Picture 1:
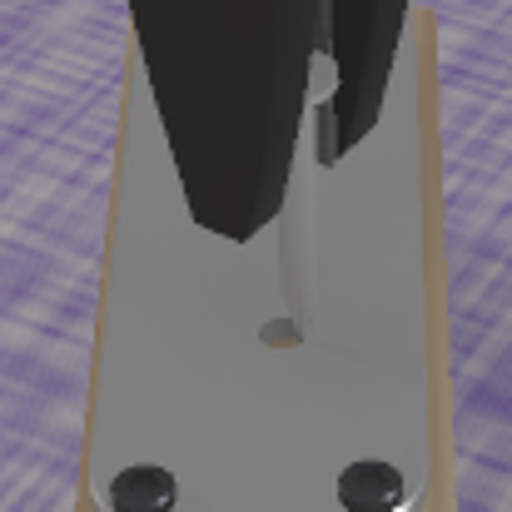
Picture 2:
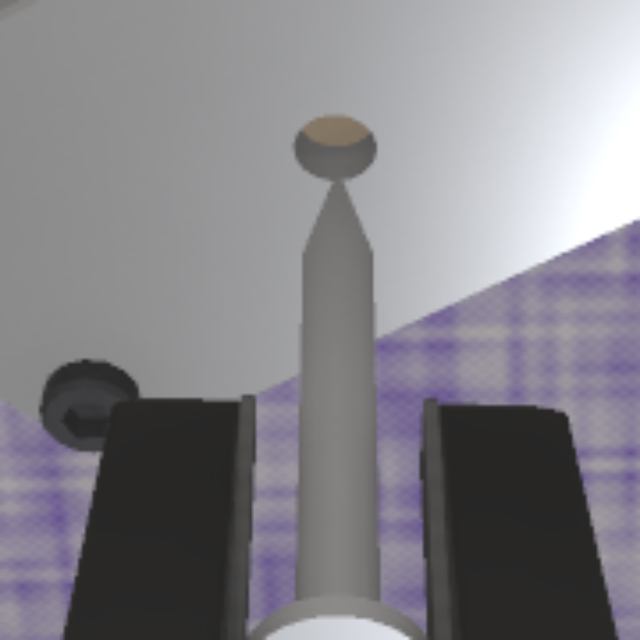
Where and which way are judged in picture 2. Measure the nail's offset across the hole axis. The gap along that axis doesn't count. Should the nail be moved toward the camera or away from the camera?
toward the camera
